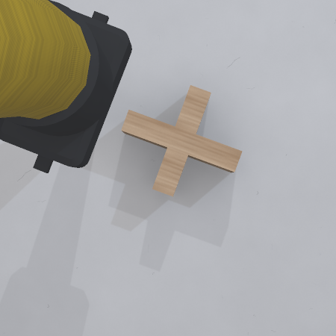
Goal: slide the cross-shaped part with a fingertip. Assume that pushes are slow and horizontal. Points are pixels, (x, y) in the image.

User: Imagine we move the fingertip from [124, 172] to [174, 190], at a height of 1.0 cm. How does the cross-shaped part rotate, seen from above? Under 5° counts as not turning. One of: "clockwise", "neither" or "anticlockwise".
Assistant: anticlockwise
